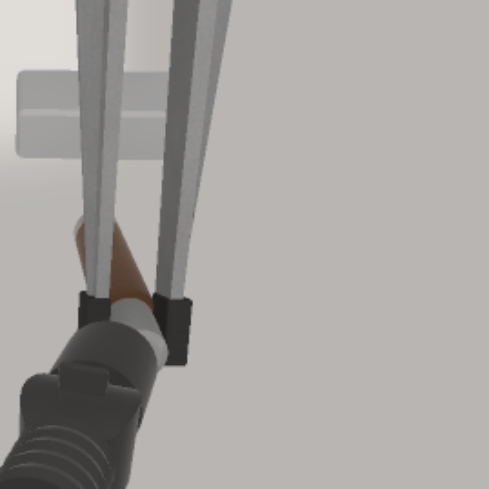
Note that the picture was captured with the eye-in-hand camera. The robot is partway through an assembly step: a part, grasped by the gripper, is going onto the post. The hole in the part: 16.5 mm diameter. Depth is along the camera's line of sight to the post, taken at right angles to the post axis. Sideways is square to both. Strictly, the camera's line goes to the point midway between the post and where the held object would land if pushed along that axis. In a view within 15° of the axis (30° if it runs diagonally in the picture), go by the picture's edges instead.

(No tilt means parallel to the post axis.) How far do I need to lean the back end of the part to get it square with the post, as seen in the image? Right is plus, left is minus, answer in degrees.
18°

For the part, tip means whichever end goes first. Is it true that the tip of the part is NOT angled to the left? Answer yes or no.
yes

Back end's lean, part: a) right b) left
b

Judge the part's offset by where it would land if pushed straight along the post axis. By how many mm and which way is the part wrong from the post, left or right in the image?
8.1 mm left

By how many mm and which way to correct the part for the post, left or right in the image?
8.1 mm right

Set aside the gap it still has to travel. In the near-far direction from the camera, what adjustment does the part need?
Move it farther from the camera.

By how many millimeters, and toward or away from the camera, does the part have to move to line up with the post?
4.9 mm away from the camera.

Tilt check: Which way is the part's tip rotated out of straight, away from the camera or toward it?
The tip is rotated 7° away from the camera.
